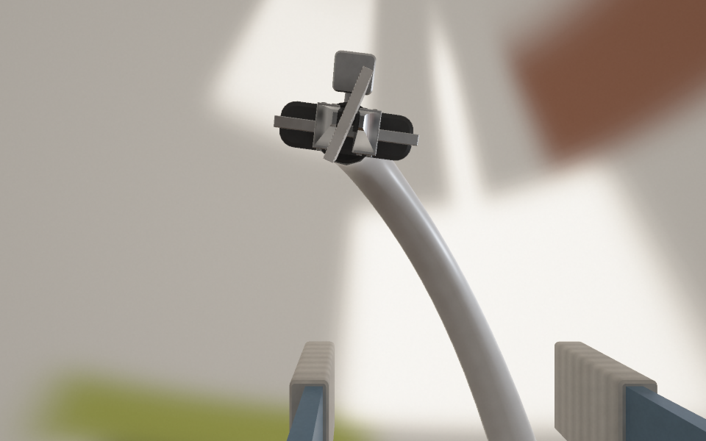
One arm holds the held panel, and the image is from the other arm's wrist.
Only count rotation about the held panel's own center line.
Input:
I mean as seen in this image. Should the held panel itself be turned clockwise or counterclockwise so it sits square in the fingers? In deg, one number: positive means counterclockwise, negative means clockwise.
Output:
+17
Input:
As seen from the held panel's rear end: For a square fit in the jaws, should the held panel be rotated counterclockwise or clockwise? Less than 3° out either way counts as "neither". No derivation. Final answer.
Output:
clockwise
